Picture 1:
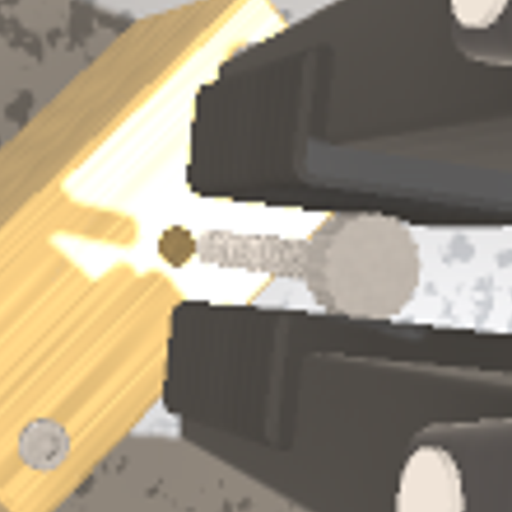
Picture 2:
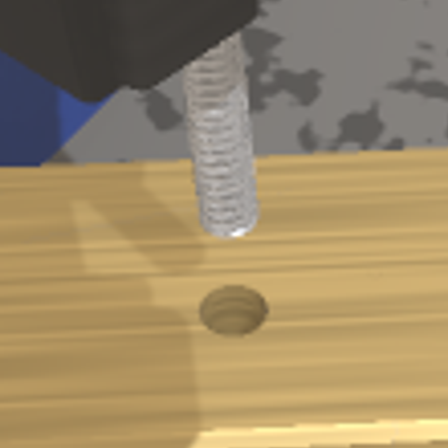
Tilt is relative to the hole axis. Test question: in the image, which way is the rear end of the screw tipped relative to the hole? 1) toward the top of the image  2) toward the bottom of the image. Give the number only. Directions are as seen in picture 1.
2
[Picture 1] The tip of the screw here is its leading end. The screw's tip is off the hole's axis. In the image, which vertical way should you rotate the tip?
Down
